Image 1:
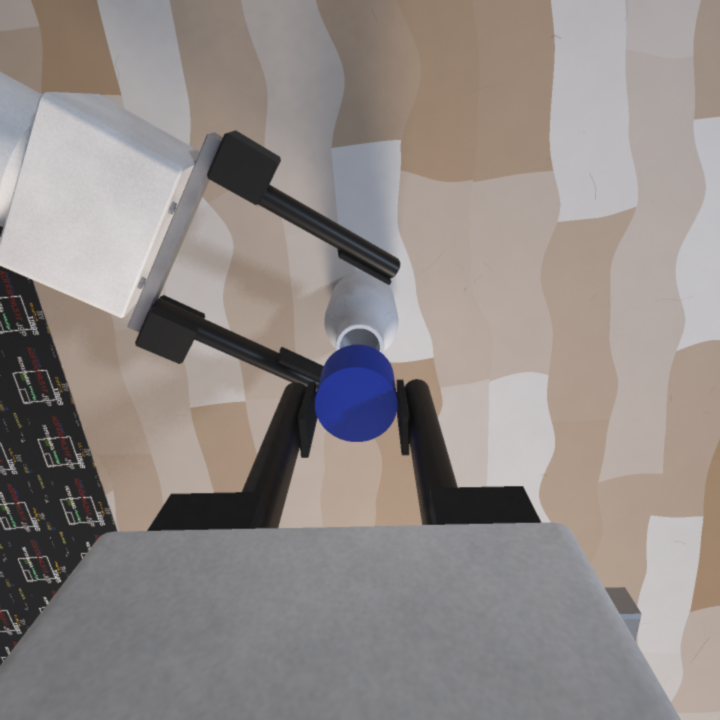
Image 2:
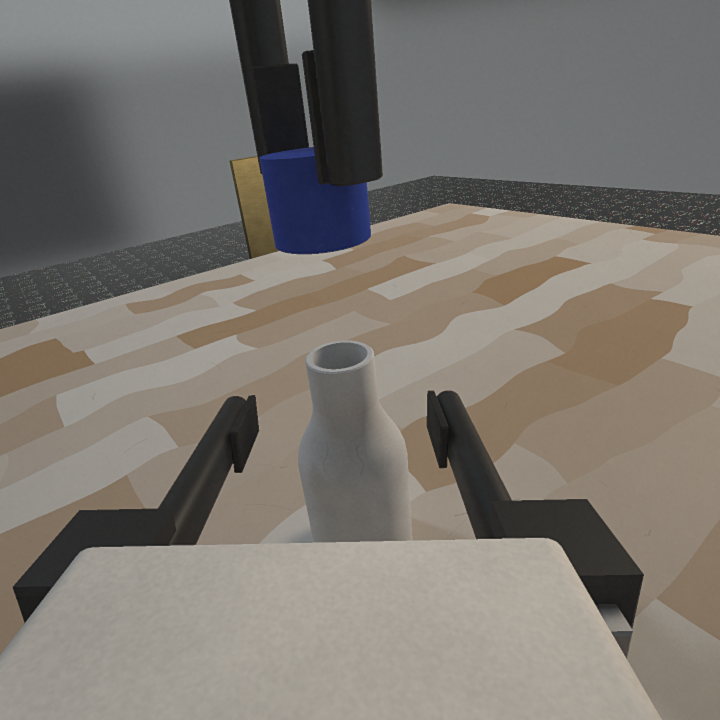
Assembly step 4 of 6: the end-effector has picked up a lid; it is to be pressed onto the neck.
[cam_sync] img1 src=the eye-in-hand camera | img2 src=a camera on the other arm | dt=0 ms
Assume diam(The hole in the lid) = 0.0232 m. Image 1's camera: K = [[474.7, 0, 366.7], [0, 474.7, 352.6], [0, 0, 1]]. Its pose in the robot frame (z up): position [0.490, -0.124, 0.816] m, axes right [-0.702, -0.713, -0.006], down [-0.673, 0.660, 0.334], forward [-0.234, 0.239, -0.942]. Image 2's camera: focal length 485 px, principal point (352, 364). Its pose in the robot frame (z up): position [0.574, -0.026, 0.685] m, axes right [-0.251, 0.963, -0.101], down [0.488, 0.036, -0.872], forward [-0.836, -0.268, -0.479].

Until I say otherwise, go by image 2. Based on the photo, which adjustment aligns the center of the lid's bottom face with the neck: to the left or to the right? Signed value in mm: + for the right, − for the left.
0.4
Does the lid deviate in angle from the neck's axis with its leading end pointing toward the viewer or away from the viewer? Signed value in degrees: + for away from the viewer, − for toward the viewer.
0
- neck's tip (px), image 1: (359, 347)
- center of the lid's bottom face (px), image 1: (357, 378)
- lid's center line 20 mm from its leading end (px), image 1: (356, 401)
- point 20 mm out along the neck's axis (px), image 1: (358, 363)
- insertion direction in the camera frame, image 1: [0.01, -0.33, 0.94]
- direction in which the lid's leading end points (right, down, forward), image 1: [0.00, -0.33, 0.94]
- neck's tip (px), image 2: (339, 355)
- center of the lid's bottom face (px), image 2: (323, 240)
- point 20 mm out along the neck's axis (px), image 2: (331, 296)
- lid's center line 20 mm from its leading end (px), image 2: (313, 165)
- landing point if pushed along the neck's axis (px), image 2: (338, 355)
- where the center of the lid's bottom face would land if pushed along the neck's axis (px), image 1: (359, 346)
